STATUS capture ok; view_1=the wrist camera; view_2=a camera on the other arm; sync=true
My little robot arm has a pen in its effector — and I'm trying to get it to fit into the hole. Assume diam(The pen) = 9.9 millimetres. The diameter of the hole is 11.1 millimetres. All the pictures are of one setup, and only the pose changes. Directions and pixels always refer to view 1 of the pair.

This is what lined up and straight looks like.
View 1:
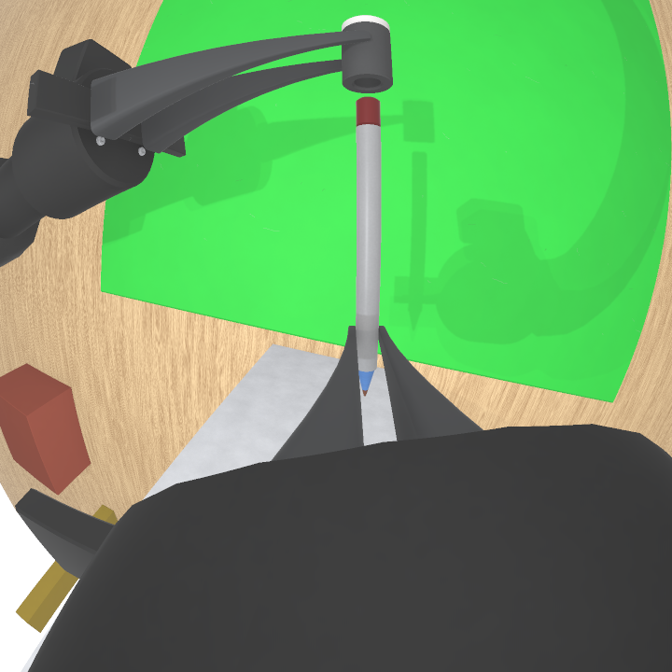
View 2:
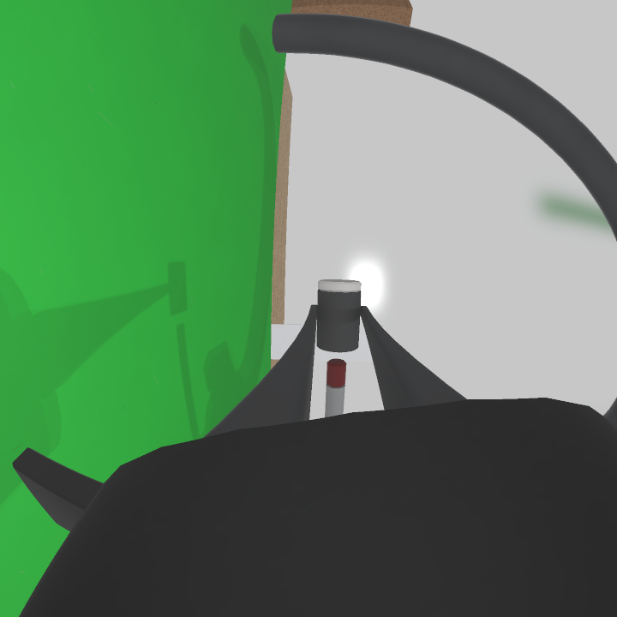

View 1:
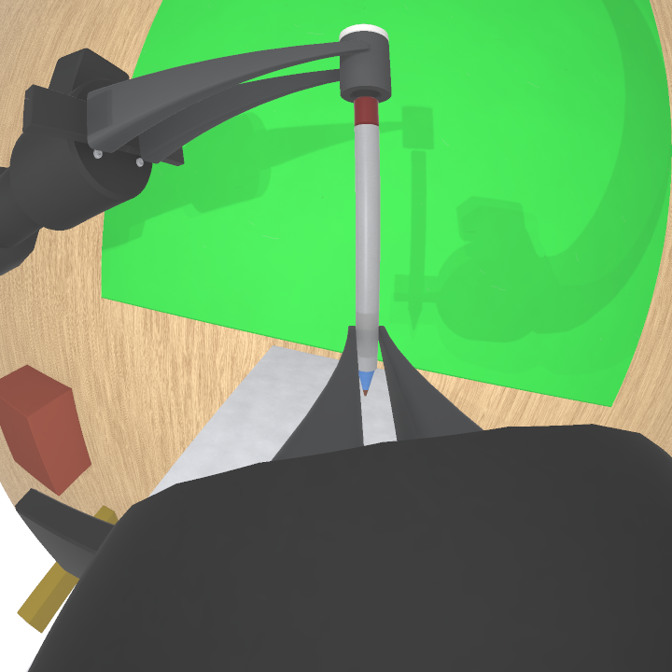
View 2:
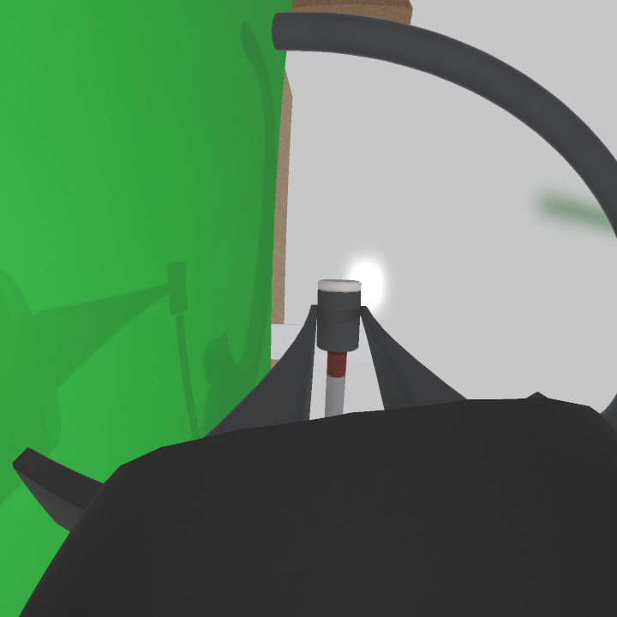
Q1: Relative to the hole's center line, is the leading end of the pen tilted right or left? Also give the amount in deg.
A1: 0 degrees
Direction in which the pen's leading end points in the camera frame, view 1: [-0.01, -0.94, -0.33]
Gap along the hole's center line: 2.0 mm

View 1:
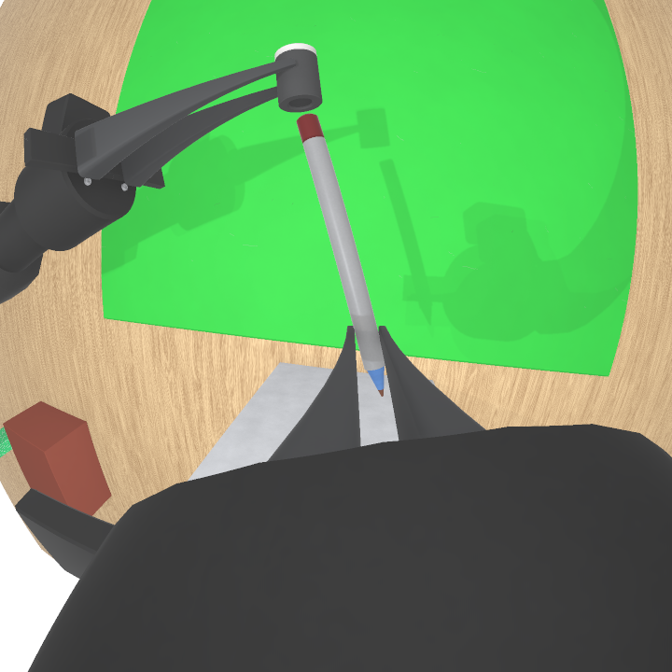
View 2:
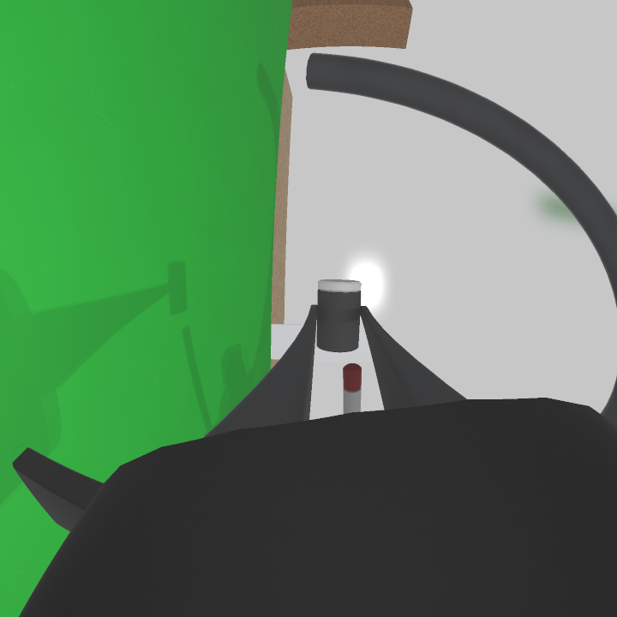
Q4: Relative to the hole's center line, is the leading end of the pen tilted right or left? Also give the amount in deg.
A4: 9 degrees left
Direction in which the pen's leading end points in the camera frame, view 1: [-0.26, -0.95, -0.19]
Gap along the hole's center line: 11.9 mm

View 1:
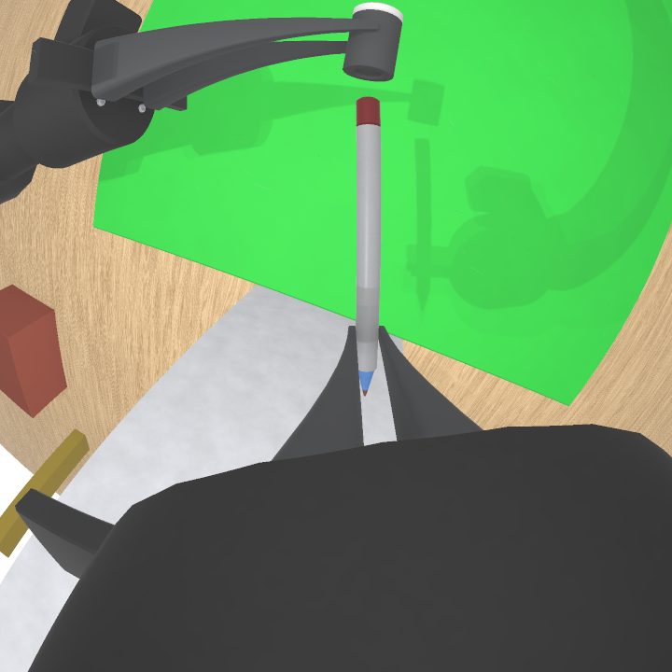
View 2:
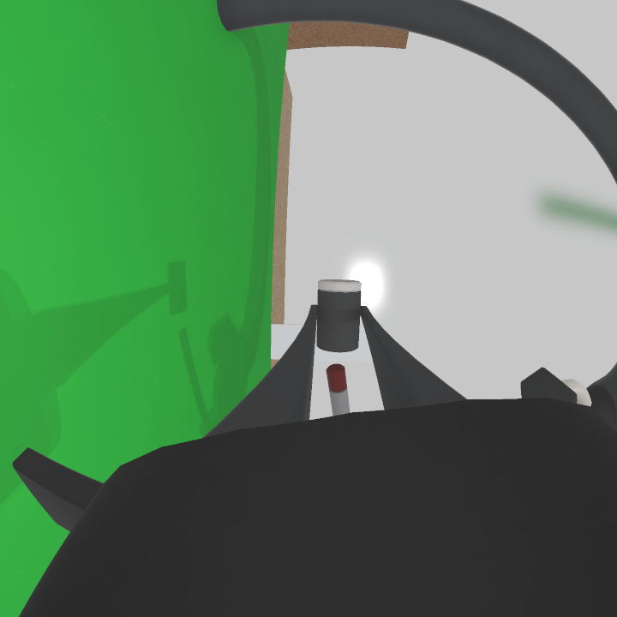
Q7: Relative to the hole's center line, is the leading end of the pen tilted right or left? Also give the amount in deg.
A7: 9 degrees left
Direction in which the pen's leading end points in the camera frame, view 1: [0.00, -0.94, -0.33]
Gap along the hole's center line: 12.1 mm
